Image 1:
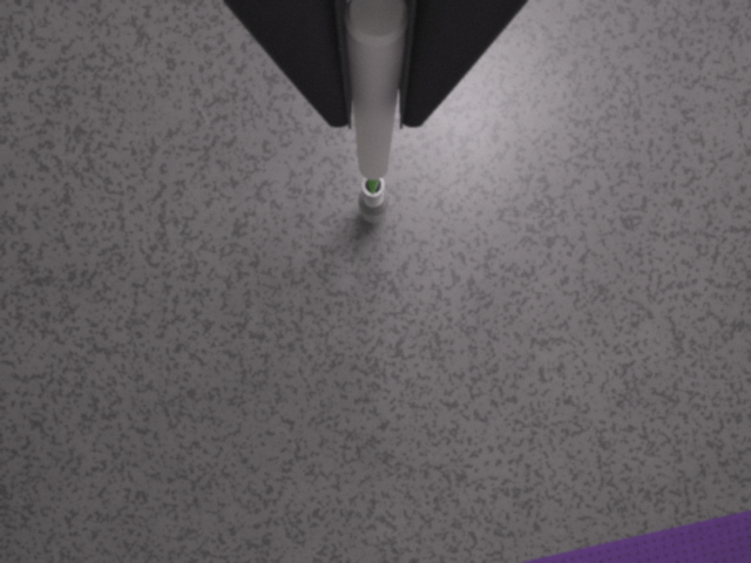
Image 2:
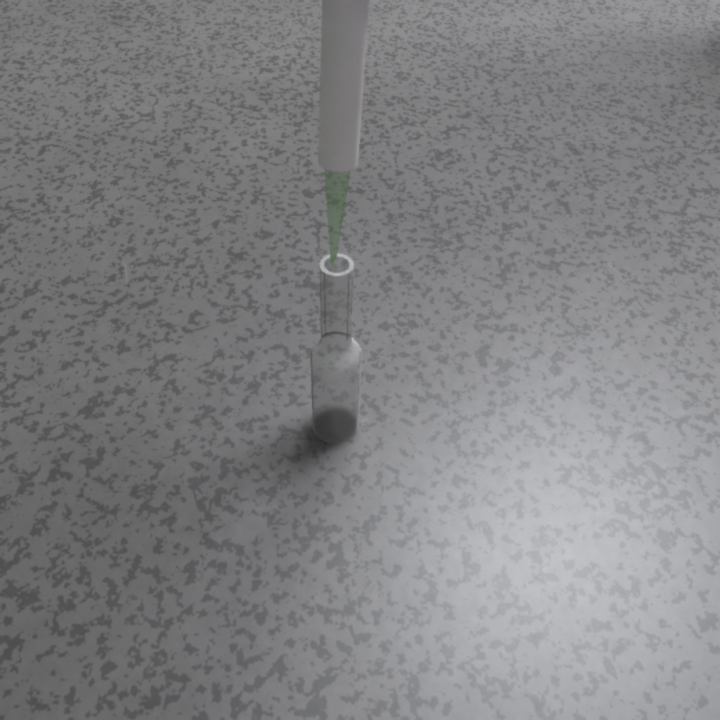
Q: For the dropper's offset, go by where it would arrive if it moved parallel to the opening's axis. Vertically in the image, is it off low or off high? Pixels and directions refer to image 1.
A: Low

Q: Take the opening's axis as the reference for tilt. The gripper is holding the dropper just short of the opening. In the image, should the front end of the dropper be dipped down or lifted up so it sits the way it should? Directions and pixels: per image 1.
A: up
